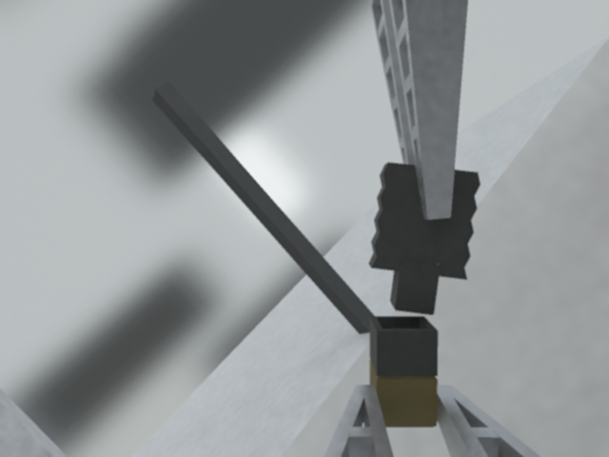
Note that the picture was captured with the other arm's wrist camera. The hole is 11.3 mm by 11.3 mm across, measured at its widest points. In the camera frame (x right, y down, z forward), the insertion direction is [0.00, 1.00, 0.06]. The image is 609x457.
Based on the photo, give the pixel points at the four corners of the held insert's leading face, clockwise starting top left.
[390, 302], [425, 307], [432, 315], [395, 310]

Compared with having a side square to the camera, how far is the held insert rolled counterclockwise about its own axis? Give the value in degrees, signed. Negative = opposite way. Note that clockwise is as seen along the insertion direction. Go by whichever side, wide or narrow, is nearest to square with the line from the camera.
+11

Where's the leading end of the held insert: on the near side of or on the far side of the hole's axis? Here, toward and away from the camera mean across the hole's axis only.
Far side

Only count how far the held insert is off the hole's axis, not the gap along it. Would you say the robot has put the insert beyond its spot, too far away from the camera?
Yes

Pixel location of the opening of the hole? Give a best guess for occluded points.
[401, 323]

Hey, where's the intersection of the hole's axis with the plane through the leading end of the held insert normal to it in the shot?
[402, 313]

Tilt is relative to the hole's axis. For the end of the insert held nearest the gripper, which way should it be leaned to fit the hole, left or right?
left

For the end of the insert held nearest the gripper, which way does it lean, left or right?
right

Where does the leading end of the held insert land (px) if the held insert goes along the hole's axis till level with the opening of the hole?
[410, 318]

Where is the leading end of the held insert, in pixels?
[410, 308]
